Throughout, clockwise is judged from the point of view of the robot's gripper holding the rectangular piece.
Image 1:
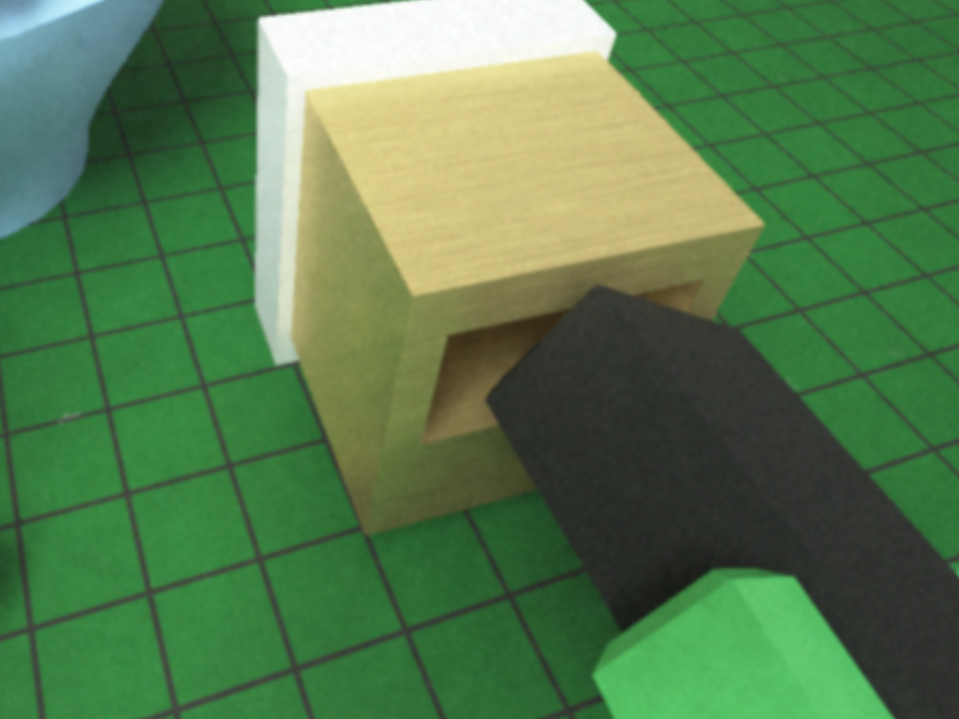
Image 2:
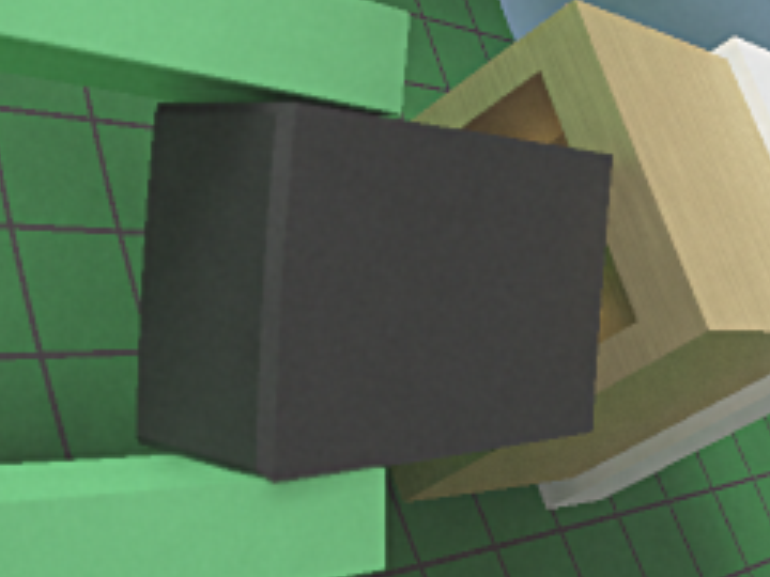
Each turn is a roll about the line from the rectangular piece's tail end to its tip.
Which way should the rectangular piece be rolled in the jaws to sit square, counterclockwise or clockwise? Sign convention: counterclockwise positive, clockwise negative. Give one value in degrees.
3
